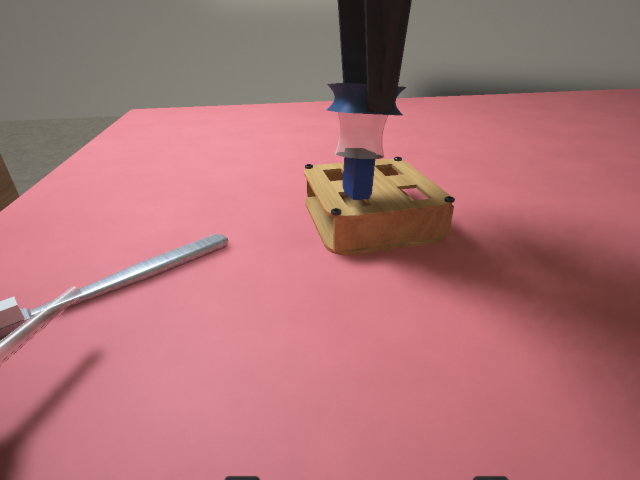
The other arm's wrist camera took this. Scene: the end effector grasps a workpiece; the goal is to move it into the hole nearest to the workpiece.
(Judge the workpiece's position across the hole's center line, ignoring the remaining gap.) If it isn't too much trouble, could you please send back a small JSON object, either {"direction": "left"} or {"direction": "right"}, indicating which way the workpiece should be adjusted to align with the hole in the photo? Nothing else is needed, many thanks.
{"direction": "left"}
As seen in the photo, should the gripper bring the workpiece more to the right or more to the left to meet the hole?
It should bring it more to the left.
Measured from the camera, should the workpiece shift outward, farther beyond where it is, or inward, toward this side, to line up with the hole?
Outward
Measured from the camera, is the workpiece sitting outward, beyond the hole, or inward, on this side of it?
Inward
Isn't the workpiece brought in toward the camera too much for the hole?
Yes
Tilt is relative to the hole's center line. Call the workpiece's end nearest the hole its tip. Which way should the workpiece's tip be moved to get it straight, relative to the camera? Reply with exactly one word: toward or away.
away
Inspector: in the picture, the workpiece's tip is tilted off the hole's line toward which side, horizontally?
Left
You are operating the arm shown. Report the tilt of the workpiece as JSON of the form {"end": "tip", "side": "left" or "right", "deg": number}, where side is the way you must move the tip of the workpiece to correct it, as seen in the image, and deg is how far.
{"end": "tip", "side": "right", "deg": 3}
